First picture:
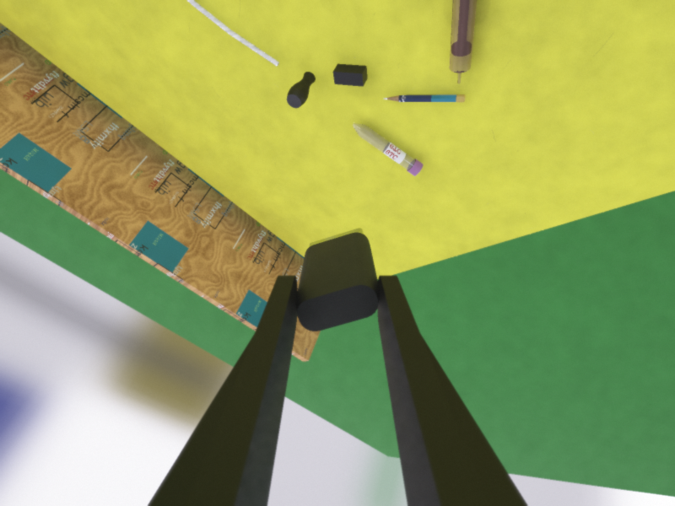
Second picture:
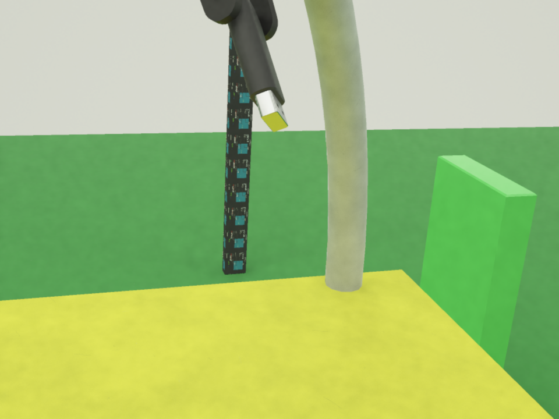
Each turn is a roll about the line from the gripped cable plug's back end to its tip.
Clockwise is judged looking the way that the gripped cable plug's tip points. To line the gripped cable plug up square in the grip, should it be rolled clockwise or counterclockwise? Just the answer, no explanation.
Clockwise
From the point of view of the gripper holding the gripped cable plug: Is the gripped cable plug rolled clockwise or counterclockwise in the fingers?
Counterclockwise
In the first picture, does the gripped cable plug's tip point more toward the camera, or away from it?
Away
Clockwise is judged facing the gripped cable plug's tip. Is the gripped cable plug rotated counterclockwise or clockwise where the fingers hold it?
Clockwise
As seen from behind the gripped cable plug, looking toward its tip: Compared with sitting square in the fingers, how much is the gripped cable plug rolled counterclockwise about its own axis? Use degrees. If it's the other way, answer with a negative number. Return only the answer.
18
